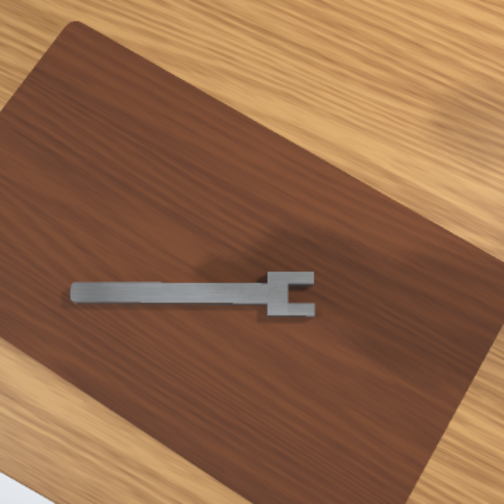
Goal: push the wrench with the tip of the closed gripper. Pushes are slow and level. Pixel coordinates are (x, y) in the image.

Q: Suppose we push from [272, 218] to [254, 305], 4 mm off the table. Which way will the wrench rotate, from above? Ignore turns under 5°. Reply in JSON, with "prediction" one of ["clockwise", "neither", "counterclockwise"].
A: {"prediction": "clockwise"}
